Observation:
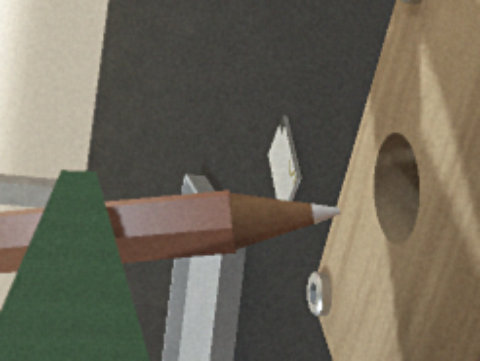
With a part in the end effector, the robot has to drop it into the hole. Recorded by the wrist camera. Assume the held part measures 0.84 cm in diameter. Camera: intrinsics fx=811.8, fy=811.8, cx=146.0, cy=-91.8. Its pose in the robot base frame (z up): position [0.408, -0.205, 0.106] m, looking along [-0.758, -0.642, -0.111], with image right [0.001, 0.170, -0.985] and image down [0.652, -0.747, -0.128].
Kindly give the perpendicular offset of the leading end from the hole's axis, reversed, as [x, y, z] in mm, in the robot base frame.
[-4.5, -0.3, 0.0]
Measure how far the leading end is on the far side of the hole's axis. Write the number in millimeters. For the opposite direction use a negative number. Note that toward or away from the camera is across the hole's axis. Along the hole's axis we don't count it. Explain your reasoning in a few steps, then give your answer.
Leading end at [339, 211], hole at [395, 187]
Gap along the axis ≈ 8.9 mm
Pushed straight in, it lands at [403, 217]
Its miss has a component of 8.3 px to the near side
Scale that way ≈ 3.25 px/mm
Offset = 8.3 / 3.25 = 2.6 mm
=> -2.6
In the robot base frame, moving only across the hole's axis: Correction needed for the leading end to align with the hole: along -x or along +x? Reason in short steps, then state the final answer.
Move toward the bottom of the picture ≈ -3.7 mm, along [0.85, -0.52, 0.00]
Move to the far side ≈ 2.6 mm, along [-0.52, -0.85, 0.00]
x: -3.7 × 0.85 + 2.6 × -0.52 = -4.5 mm
=> -x
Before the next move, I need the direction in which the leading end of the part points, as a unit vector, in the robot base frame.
[-0.01, 0.32, -0.95]
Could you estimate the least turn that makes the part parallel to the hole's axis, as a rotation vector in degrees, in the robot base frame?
[-19, -1, 0]
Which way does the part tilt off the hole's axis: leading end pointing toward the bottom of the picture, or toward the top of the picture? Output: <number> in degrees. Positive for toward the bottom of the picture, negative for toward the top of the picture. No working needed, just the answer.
-10
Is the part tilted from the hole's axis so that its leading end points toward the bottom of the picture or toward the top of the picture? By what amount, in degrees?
10° up
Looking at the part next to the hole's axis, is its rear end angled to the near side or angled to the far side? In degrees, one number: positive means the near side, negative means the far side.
-16
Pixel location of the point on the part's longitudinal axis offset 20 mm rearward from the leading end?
[189, 224]
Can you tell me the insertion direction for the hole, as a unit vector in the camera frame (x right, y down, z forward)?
[0.99, 0.13, 0.11]
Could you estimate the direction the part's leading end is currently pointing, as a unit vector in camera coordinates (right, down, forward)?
[0.99, -0.12, -0.09]
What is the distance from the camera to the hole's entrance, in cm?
12.3 cm
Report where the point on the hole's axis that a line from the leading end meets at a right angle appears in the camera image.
[333, 181]
